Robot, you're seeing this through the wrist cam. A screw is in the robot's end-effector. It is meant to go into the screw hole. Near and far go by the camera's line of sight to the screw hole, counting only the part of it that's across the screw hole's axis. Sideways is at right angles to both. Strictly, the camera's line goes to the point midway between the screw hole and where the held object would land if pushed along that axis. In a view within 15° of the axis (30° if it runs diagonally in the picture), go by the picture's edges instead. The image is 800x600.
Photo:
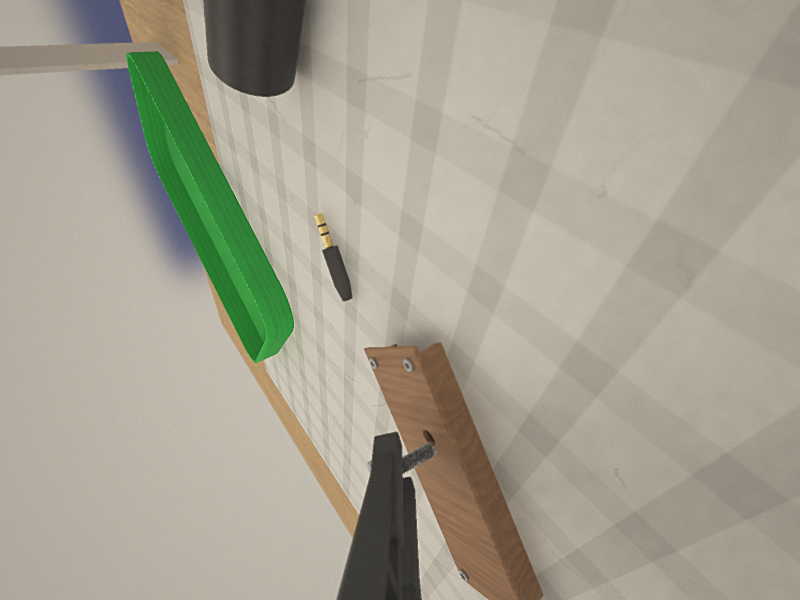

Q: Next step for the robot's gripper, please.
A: Swing the screw's tail end 7.5° toward the bottom of the picture and 7.4° nearer to the camera, pivoting on its leading end. Shift the screw 3.4 mm toward the top of the picture and 1.7 mm further from the camera. Then slide it straight in.
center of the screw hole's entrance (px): [428, 438]
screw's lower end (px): [432, 448]
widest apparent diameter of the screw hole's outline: 19 px
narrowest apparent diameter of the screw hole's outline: 7 px
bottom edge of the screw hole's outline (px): [434, 446]
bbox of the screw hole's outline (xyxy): [422, 429, 435, 446]
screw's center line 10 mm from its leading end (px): [406, 463]
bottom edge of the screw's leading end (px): [436, 455]
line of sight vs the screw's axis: 73.9°
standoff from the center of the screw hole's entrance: 1.9 mm
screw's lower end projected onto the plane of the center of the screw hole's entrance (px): [436, 445]
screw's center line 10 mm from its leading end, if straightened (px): [409, 466]
